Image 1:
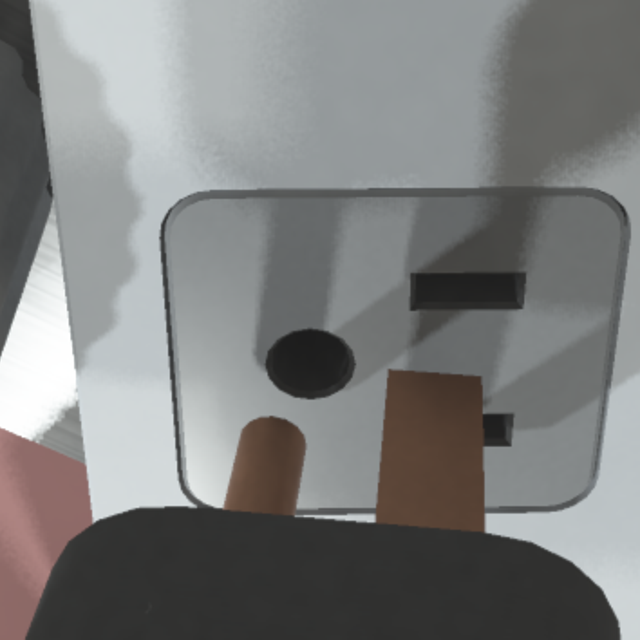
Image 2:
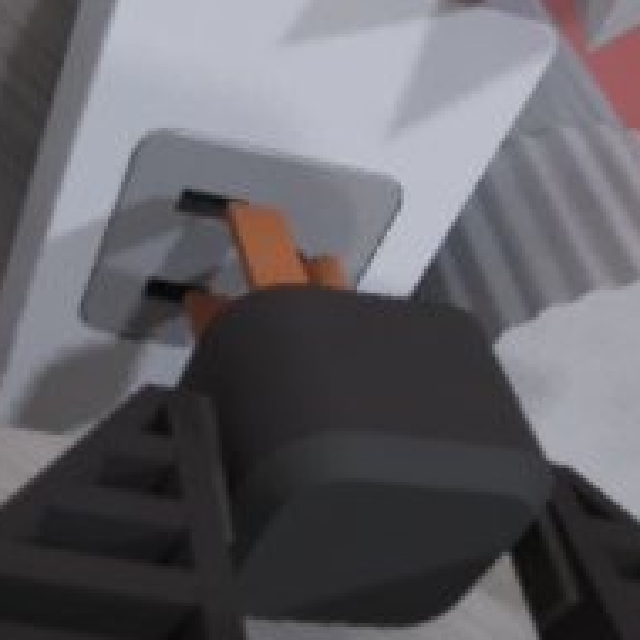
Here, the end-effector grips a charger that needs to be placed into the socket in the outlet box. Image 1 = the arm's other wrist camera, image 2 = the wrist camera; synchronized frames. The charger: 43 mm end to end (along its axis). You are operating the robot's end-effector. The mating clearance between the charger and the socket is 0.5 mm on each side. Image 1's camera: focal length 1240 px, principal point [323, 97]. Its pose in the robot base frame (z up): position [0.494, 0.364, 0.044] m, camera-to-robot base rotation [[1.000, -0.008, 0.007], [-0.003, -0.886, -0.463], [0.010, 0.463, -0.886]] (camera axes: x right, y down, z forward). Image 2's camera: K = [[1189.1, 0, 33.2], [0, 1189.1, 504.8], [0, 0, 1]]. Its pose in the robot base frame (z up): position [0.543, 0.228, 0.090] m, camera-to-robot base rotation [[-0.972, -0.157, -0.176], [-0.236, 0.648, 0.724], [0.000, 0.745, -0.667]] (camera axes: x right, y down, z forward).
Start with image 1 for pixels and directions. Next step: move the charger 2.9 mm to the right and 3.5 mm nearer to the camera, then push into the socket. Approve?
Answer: Not yet. Tilt the charger's back end 6.2° to the right and 2.3° further from the camera, pivoting on its leading end. Then make that move, and guide it straight in.
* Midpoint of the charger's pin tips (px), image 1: [356, 444]
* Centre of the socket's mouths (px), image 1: [392, 363]
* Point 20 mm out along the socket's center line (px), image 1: [412, 590]
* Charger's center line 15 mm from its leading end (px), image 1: [337, 616]
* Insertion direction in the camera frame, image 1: [-0.01, -0.46, 0.89]
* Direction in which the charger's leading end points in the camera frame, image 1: [0.10, -0.43, 0.90]
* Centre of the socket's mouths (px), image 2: [234, 259]
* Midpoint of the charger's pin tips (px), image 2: [271, 260]
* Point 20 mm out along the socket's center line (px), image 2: [254, 372]
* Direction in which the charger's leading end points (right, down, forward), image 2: [-0.10, -0.78, 0.62]
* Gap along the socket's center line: 4.2 mm
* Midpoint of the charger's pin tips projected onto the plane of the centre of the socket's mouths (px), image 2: [266, 238]
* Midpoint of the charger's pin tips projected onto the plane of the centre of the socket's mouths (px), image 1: [354, 403]
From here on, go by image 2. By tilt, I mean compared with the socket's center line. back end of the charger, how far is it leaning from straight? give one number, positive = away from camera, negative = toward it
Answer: +4.9°
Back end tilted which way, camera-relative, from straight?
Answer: Away from the camera.
